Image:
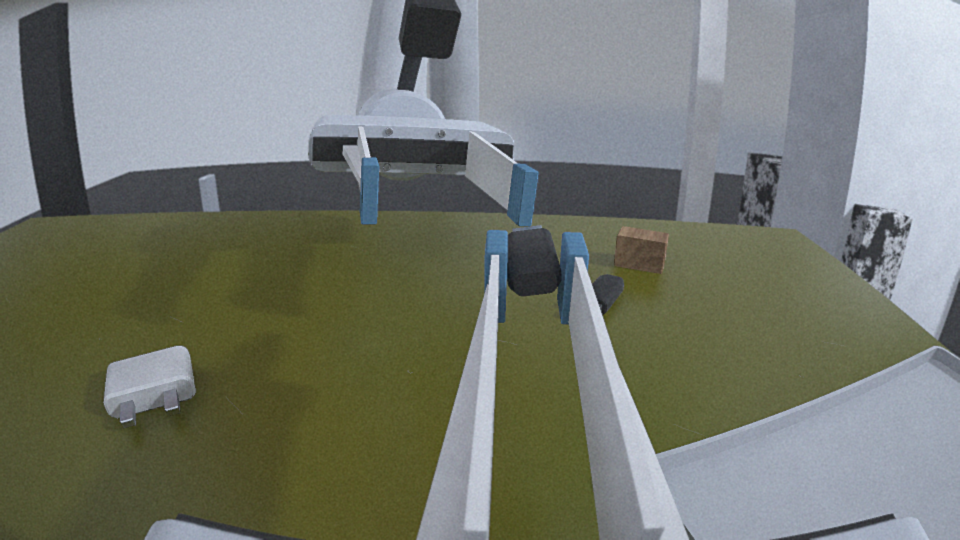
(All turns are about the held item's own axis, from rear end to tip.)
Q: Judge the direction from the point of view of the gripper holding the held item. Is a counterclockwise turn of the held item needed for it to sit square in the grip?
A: No
